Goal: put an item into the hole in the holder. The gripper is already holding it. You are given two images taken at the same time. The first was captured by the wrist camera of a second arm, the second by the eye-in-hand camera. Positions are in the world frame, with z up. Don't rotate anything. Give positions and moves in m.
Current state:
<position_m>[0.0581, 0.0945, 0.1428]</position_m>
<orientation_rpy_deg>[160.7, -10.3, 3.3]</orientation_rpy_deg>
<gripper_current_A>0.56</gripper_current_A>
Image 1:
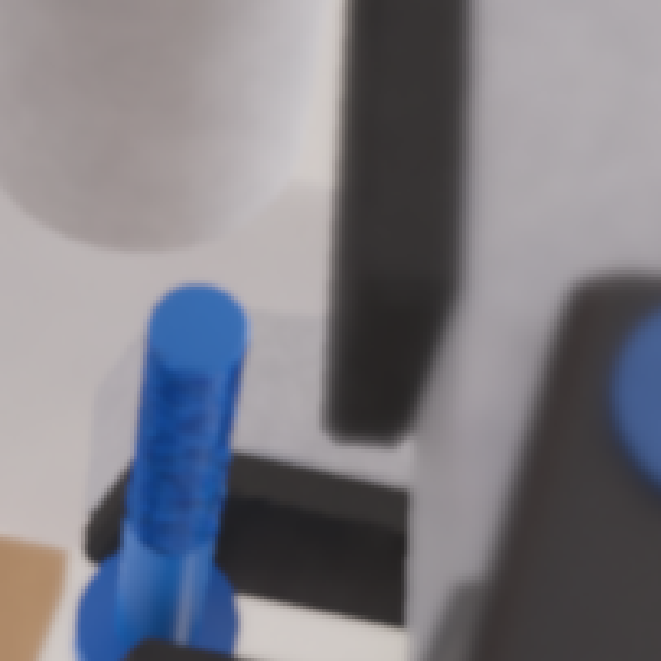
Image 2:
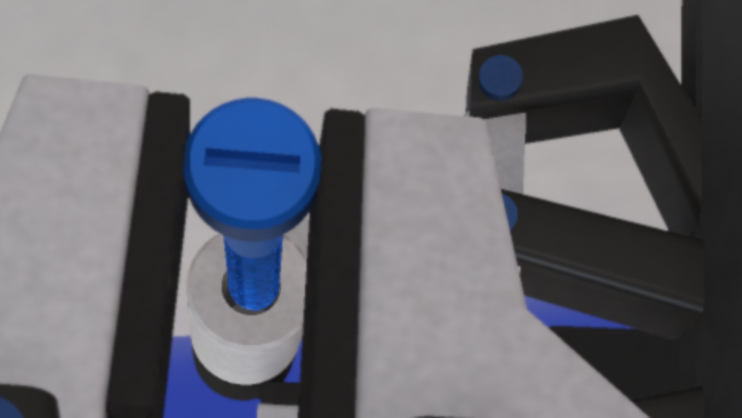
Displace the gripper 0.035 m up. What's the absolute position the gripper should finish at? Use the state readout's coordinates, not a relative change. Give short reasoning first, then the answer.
Now at [0.0581, 0.0945, 0.1428]
Move by [0.0000, 0.0000, 0.0350]
x: 0.0581 + 0.0000 = 0.0581
y: 0.0945 + 0.0000 = 0.0945
z: 0.1428 + 0.0350 = 0.1778
=> [0.0581, 0.0945, 0.1778]
